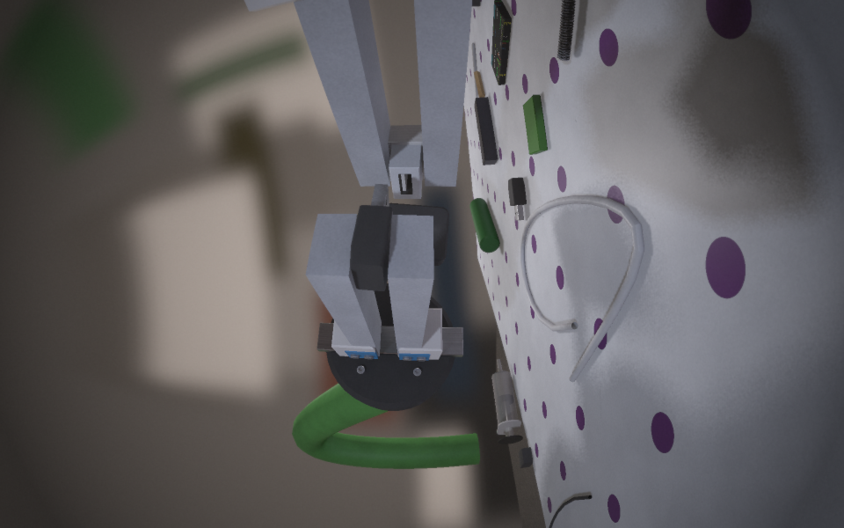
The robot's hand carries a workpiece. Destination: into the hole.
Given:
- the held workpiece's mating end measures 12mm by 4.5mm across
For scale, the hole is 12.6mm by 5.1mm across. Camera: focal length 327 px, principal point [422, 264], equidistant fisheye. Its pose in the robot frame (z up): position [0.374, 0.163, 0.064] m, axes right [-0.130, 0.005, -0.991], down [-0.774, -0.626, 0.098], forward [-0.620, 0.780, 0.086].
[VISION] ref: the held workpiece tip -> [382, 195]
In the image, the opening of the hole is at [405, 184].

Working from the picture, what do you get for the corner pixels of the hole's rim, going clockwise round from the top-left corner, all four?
[397, 173], [411, 173], [413, 194], [400, 194]
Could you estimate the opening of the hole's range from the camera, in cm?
13.0 cm
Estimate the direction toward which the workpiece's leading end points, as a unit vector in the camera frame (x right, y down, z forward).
[0.06, -0.85, 0.52]
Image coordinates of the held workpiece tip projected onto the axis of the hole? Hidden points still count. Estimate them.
[403, 210]
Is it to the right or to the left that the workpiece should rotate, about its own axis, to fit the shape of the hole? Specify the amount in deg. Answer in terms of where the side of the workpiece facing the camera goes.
Left, 4°
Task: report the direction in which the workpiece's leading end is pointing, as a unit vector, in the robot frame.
[0.32, 0.94, -0.10]
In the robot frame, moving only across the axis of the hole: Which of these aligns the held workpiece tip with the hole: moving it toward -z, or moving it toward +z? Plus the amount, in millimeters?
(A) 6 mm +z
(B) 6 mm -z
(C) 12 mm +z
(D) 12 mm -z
B
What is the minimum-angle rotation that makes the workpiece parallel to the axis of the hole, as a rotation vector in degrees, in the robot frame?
[0, -1, -4]
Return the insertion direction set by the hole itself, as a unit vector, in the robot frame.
[0.40, 0.91, -0.09]
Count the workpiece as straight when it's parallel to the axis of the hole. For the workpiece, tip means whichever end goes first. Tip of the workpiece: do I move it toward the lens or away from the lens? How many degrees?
Toward the lens, 4°
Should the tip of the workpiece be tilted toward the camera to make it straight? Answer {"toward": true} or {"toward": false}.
{"toward": true}
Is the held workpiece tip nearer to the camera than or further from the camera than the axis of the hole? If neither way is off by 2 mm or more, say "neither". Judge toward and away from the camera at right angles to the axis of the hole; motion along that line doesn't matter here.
Nearer
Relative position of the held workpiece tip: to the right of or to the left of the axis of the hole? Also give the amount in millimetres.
Left, 8 mm
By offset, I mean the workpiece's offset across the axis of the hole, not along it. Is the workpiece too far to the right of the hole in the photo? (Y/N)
N
